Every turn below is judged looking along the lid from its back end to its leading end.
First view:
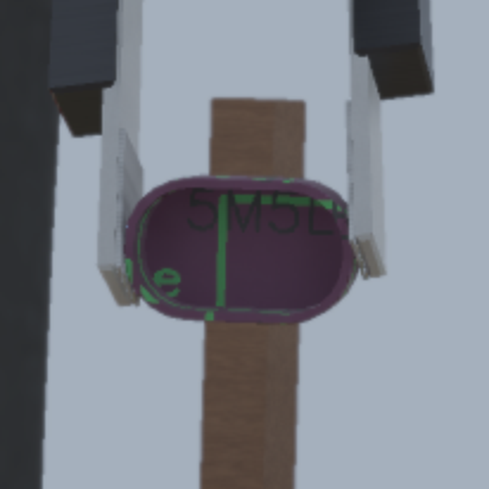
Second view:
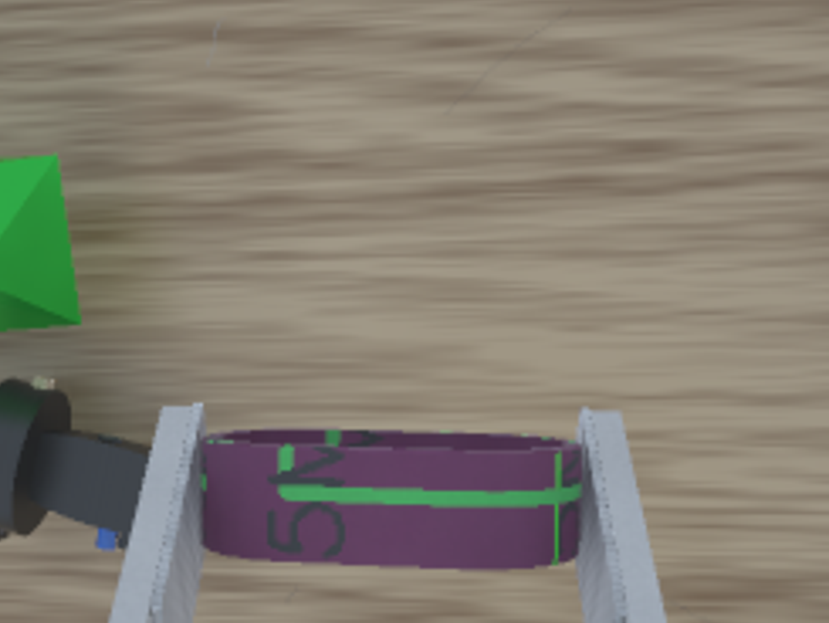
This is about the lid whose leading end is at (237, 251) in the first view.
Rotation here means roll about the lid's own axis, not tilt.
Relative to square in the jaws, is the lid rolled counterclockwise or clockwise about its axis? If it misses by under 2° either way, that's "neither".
Counterclockwise
